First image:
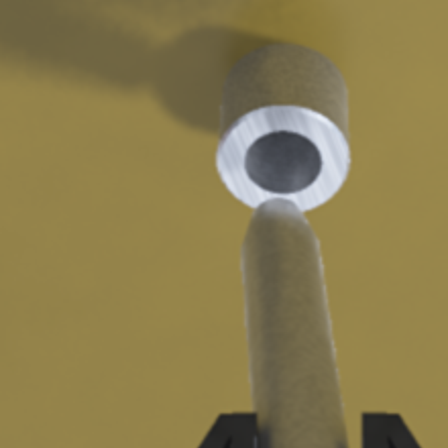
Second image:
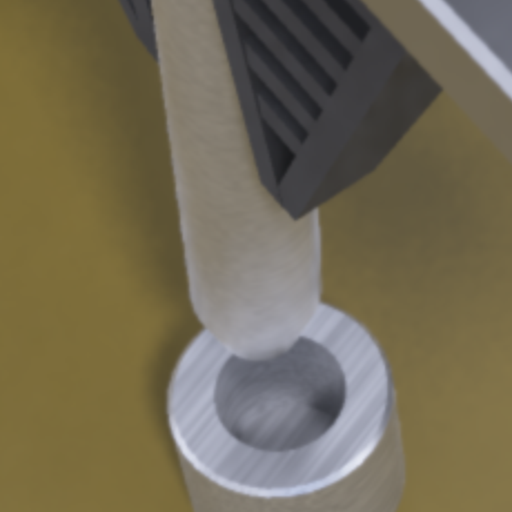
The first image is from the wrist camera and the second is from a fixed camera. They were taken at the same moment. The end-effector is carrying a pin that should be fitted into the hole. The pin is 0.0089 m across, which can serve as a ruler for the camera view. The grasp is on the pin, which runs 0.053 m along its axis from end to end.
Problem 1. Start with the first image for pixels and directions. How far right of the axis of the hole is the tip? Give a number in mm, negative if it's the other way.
-0.6

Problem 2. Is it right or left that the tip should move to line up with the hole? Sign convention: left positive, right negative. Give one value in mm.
-0.6

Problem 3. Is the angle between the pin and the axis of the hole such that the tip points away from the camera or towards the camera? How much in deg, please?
away, 1°

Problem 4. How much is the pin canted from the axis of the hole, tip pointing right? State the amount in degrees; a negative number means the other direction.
-5

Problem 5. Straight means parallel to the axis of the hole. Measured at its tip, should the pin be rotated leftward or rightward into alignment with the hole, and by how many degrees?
Rightward, 5°
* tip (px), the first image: (276,218)
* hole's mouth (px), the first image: (283,162)
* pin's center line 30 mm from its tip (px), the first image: (300,432)
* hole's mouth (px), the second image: (280,392)
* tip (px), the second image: (259,321)
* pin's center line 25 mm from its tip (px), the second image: (242,145)
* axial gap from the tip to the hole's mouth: 9.5 mm
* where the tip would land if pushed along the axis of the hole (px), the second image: (272,387)
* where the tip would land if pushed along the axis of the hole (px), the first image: (278,164)
